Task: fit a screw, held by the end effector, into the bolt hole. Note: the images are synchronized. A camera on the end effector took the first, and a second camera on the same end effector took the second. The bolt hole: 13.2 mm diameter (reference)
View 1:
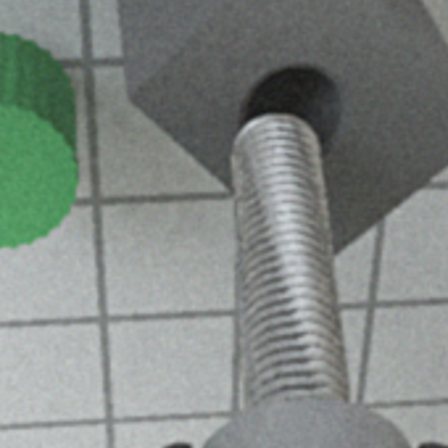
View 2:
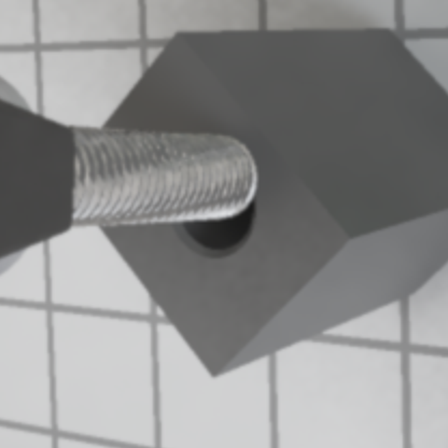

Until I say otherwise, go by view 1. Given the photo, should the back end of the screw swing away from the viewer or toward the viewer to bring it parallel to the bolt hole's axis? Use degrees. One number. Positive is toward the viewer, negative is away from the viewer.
4
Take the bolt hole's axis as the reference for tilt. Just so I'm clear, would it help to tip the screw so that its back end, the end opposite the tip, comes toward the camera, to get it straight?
Yes
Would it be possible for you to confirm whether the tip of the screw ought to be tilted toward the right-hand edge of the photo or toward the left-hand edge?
It ought to be tilted toward the left-hand edge.
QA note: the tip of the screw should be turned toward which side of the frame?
Left
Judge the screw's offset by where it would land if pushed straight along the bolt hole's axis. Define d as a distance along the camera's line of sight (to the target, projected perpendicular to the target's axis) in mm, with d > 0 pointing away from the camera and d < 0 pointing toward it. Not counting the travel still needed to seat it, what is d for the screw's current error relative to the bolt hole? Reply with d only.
3
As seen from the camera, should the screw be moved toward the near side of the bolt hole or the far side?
near
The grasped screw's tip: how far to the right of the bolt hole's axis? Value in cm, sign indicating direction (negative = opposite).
-0.4
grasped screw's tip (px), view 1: [275, 149]
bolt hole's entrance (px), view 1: [295, 116]
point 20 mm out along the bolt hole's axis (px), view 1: [320, 194]
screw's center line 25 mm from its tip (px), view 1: [286, 271]
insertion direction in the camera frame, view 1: [-0.08, -0.66, 0.75]
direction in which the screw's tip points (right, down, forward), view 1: [0.00, -0.74, 0.67]
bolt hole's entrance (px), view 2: [210, 205]
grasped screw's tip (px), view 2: [221, 177]
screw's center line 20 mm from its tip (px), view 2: [147, 176]
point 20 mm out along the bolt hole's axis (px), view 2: [126, 224]
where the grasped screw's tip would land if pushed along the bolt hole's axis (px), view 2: [225, 176]
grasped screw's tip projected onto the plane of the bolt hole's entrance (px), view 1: [274, 146]
